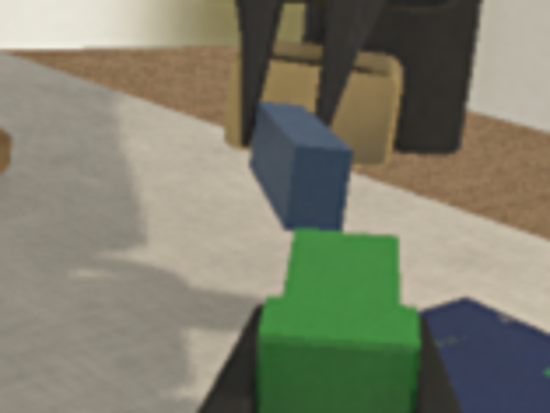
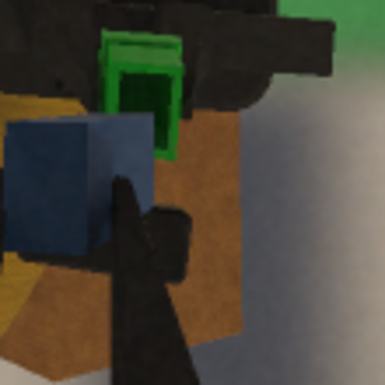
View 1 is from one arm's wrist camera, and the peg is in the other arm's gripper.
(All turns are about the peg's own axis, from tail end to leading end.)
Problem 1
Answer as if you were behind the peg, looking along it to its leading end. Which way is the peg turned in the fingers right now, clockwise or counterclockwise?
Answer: counterclockwise
